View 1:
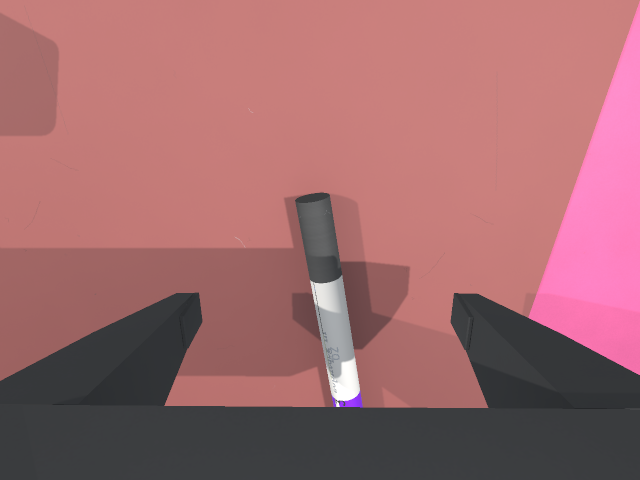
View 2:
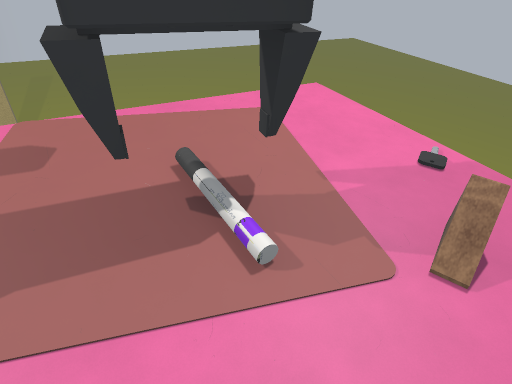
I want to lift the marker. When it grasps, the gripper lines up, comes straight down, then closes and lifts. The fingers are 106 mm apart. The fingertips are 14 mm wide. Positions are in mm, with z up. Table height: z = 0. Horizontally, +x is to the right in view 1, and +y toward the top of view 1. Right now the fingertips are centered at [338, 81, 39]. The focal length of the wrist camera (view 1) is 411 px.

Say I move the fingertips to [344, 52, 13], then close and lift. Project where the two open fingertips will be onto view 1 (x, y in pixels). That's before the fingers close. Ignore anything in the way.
[233, 331] and [442, 332]

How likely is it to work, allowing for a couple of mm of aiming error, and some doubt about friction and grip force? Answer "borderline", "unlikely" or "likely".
unlikely

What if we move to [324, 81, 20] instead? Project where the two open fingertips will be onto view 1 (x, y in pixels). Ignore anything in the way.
[182, 286] and [409, 286]

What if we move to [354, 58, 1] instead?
[255, 309] and [456, 309]

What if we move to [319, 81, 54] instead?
[140, 326] and [412, 327]

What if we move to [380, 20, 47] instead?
[300, 434] and [534, 436]
